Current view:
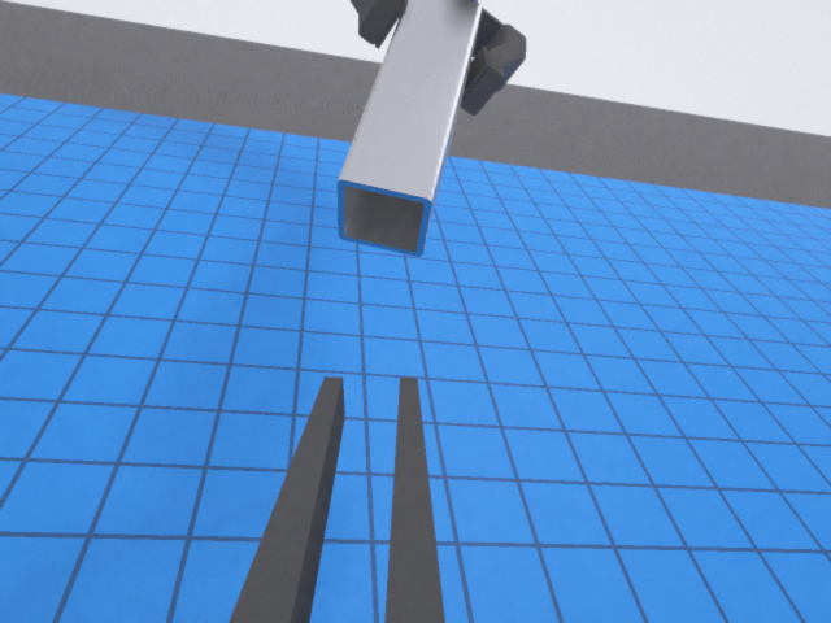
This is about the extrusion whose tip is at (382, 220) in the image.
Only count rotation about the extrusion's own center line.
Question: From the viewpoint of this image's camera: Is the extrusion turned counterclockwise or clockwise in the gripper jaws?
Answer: Counterclockwise
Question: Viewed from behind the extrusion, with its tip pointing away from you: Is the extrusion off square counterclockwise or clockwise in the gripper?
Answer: Clockwise
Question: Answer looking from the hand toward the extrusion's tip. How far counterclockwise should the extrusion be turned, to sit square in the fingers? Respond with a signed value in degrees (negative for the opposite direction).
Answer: 28
